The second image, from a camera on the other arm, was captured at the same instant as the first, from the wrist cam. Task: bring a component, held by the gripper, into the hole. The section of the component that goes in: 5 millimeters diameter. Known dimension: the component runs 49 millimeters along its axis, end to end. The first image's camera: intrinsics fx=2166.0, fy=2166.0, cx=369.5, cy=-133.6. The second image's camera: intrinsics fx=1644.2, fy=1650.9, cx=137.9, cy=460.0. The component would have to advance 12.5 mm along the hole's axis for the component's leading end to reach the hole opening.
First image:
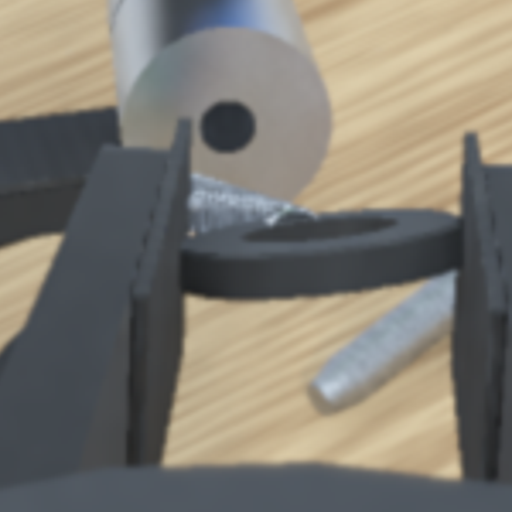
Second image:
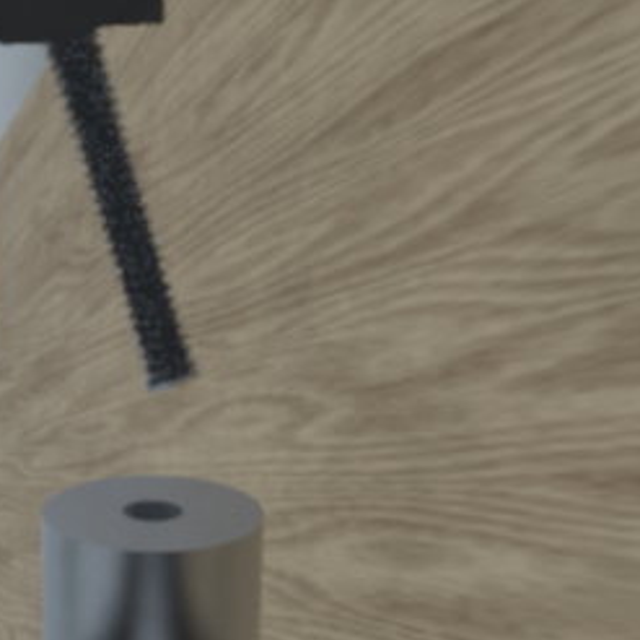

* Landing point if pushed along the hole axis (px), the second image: (171,528)
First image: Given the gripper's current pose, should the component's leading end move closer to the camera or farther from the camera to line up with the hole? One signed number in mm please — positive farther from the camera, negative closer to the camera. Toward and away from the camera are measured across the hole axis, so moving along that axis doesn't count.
-1
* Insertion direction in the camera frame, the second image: [-0.01, 0.95, 0.31]
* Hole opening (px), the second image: (152,510)
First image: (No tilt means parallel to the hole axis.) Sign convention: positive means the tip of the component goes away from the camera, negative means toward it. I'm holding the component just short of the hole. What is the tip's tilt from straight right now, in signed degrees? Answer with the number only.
15.9
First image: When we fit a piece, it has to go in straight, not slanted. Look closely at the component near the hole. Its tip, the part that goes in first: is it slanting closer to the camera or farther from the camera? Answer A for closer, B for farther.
B
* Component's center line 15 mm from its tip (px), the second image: (120,204)
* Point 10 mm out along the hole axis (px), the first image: (238,169)
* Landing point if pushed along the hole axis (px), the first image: (181,147)
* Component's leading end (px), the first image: (191,202)
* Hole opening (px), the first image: (227,127)
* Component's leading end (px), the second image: (174,384)
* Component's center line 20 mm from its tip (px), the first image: (251,225)
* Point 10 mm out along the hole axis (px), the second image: (154,399)
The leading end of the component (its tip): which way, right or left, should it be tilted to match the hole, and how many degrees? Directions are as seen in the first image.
Right, 12.4°
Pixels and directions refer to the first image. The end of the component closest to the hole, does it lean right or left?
It leans left.
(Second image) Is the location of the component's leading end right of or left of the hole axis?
Right
